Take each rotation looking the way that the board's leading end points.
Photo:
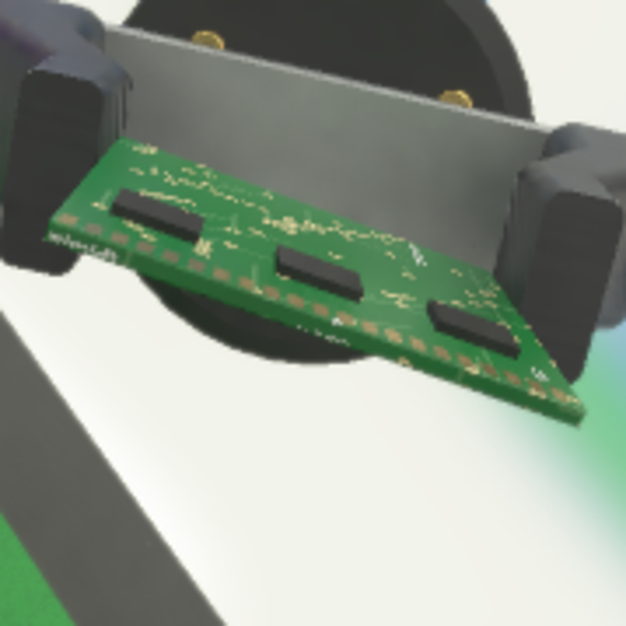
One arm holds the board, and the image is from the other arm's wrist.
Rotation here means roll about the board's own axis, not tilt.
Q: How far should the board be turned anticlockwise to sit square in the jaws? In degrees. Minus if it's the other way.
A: -8
